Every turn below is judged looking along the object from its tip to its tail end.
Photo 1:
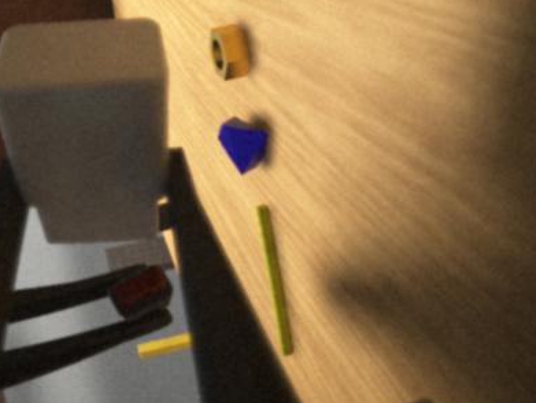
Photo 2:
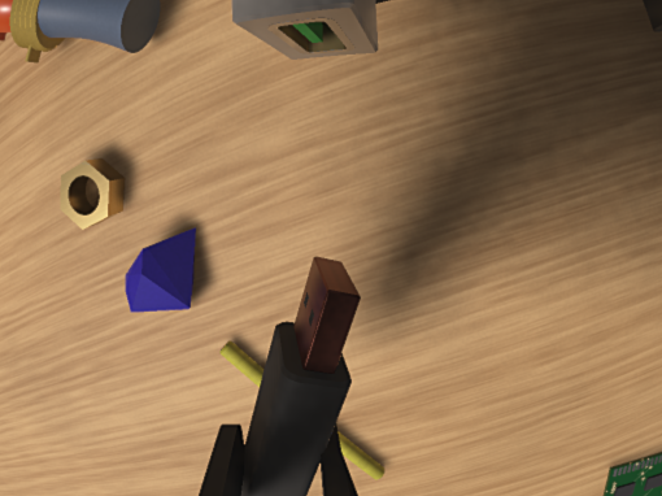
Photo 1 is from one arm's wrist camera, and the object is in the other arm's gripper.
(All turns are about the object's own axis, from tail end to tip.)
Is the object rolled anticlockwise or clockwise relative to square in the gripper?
anticlockwise

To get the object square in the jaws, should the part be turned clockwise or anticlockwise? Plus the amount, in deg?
clockwise, 6°
